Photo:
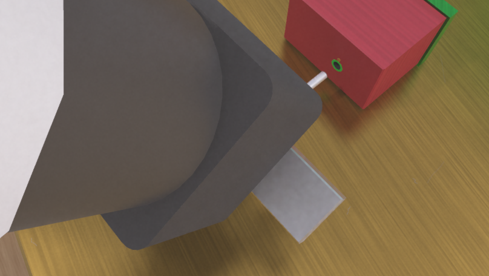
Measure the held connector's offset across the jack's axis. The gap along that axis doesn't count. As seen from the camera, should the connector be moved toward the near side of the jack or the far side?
far
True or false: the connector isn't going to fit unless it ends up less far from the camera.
False
